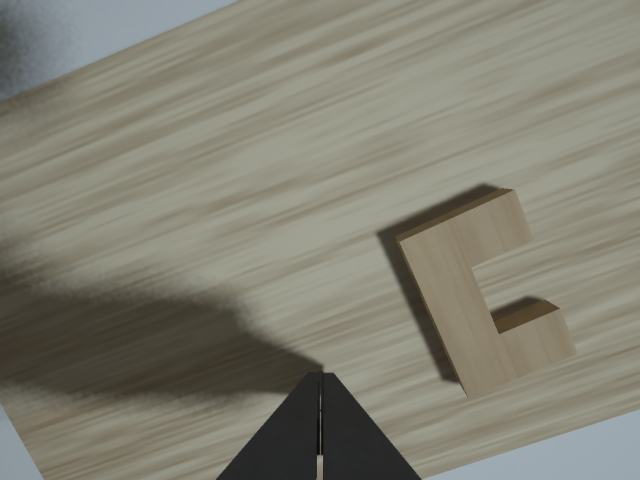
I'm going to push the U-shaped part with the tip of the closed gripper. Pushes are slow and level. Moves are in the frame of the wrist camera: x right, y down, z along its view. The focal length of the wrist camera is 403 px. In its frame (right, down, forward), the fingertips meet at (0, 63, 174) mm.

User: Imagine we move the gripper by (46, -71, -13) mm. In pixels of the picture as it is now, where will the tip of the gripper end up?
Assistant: (436, 220)

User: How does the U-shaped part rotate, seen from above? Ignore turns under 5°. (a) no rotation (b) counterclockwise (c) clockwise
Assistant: c
